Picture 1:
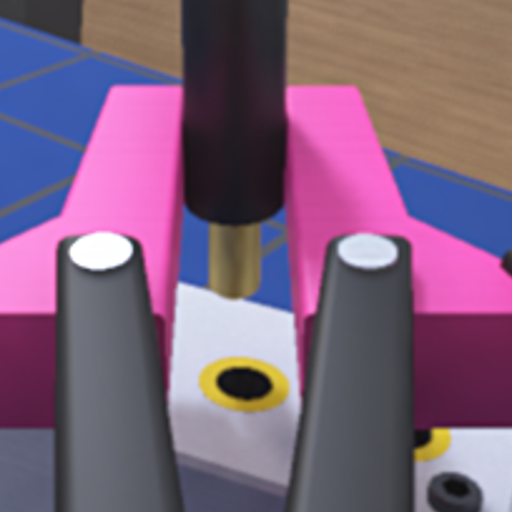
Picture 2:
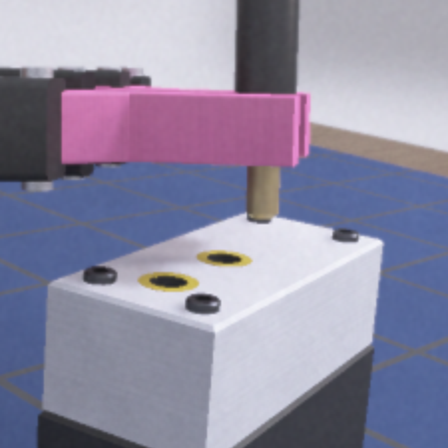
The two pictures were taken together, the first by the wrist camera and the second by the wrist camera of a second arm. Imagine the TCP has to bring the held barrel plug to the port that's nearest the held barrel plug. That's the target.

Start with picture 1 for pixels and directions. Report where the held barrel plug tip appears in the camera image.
[234, 290]
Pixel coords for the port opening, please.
[244, 383]
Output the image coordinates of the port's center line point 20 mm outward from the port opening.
[262, 208]
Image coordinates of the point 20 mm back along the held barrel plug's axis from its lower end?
[234, 121]
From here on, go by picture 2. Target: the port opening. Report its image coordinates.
[224, 258]
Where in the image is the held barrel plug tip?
[262, 217]
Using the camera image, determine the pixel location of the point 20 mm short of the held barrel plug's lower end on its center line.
[265, 97]
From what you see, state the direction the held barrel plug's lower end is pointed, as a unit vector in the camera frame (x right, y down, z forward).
[-0.03, 0.99, 0.11]
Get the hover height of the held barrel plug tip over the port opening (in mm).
7.4
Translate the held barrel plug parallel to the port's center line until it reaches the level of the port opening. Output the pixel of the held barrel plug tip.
[258, 260]
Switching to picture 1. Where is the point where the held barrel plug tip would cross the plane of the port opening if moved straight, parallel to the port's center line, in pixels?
[228, 351]
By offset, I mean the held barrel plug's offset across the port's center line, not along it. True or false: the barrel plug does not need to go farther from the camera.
True
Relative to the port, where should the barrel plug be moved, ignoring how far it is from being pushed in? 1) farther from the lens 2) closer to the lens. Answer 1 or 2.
2
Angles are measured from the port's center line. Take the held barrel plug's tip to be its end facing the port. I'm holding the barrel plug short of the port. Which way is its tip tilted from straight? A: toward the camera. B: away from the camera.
B
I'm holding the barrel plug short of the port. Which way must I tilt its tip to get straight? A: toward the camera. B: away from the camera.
A
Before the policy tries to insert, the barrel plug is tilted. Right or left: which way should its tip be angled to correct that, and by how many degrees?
Left, 5 degrees
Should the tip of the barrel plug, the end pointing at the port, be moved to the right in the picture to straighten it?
No
